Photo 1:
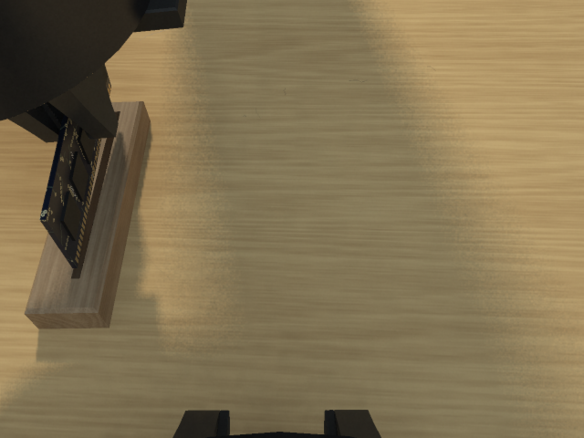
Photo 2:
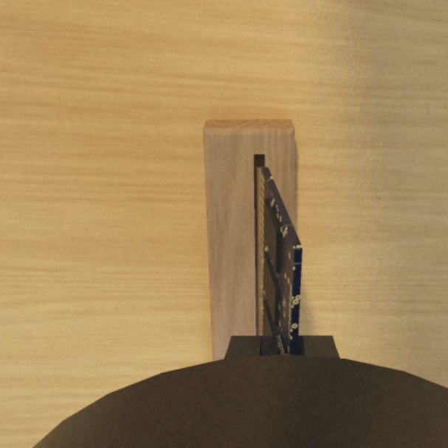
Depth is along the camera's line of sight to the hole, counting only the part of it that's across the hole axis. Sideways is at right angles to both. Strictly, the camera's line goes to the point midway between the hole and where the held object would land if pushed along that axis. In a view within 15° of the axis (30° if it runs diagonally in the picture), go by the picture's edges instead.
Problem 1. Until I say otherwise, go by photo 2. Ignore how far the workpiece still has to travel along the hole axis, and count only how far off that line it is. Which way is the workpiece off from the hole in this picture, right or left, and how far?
Right, 0.6 mm

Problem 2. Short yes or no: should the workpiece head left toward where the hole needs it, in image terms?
Yes

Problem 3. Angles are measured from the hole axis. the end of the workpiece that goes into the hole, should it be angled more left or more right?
right

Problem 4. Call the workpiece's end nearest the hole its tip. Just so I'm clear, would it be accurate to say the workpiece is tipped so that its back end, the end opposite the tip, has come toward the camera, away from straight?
No

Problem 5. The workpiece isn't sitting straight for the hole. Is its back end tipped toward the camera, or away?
Away

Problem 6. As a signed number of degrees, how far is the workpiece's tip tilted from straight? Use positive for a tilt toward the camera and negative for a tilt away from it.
+8.4°

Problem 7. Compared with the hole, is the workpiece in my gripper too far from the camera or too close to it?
It's too close to the camera.

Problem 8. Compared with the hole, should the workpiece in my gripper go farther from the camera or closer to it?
It should go farther from the camera.

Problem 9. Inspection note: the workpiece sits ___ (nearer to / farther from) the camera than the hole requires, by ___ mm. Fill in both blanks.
Nearer to, 1.4 mm
